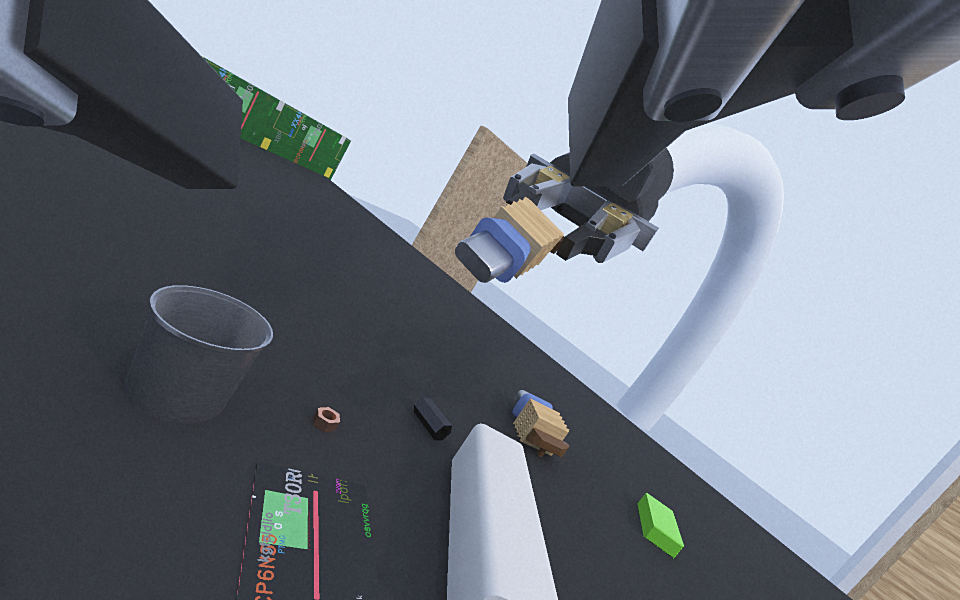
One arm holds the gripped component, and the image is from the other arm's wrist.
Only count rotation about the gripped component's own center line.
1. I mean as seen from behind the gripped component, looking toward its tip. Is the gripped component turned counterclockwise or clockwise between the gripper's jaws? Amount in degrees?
12 degrees counterclockwise
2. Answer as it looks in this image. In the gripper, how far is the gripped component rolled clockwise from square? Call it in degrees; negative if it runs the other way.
12
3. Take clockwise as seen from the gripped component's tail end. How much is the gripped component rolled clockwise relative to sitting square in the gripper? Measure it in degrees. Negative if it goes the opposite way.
-12
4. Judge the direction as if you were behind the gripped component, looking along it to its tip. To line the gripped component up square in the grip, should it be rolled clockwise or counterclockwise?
Clockwise
